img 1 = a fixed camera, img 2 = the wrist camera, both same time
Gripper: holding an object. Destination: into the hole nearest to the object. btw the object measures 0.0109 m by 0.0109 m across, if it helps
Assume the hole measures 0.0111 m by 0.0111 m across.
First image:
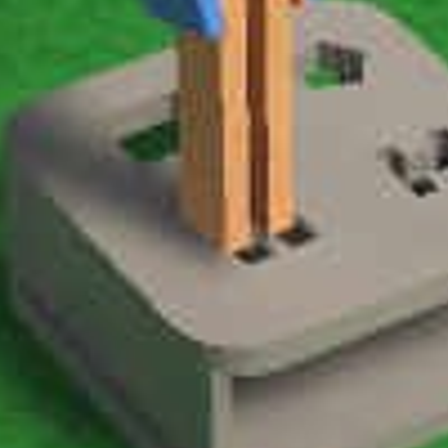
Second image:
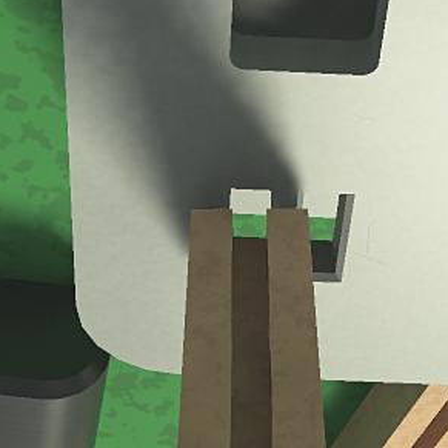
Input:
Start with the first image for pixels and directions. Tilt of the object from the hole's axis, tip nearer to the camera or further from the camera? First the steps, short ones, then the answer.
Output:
If it were straight, the object would be seen about 52° from end-on
It's seen about 54° from end-on
Its back end leans 54 - 52 = 2° further from the camera, so its tip points nearer to the camera
=> nearer

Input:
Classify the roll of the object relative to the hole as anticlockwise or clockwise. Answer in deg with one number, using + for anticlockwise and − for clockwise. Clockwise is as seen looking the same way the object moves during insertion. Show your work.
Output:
Across its tip, its midline runs from (203, 235) to (269, 207)
Matched to the hole, that would run from (202, 234) to (271, 208)
So it's rolled about 4° anticlockwise
=> 4

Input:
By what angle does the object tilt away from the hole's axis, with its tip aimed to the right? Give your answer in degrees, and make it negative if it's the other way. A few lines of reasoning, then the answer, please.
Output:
Tip at (236, 221)
30 mm back along its center line: (232, 37)
If it were straight, that would be at (235, 42)
The difference has a component of 2.7 px to the left
At about 7.62 px/mm, that's 2.7 / 7.62 = 0.4 mm
Its back end leans asin(0.4 / 30) = 1° that way, so its tip points to the right
=> 1

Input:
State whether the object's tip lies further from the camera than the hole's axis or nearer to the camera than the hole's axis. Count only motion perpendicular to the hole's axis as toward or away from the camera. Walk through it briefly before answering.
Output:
The first image: tip at (236, 221), hole at (259, 227)
The second image: tip at (249, 250), hole at (284, 237)
Let g be the gap along the axis, d the offset away from the first image's camera, and s the offset to the right in the first image
s ≈ -3.1 mm
In the first image it looks 0.8 mm out along the axis: 0.79 g + 0.62 d = 0.8
In the second image it looks 1.2 mm out along the axis: 0.73 g - 0.55 d + 0.41 s = 1.2
Solving: g = 2.2 mm, d = -1.5 mm
=> nearer

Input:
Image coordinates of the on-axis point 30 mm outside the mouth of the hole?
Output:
(259, 48)

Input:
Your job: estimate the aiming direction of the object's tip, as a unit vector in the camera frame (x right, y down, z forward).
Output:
[-0.03, 0.84, 0.54]

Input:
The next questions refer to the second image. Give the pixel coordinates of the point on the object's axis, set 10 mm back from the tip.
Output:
(250, 334)

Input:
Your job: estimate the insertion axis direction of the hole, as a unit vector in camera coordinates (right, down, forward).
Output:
[0.00, -0.55, 0.83]

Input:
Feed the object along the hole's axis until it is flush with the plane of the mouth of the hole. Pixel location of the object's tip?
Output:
(249, 233)

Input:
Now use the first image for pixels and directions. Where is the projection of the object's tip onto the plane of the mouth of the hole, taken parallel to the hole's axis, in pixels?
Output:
(236, 234)
